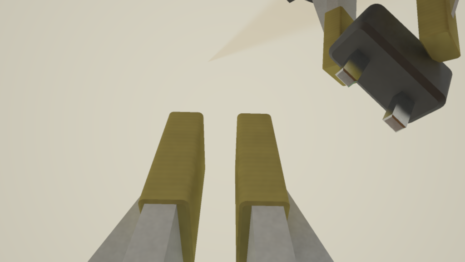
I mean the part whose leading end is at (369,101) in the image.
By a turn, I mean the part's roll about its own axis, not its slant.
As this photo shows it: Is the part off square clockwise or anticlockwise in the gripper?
anticlockwise
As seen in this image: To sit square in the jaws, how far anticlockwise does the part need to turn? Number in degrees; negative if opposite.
-25
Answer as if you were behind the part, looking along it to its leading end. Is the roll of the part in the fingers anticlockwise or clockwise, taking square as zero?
clockwise
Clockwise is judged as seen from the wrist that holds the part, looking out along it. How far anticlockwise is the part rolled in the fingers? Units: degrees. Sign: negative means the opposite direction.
-25
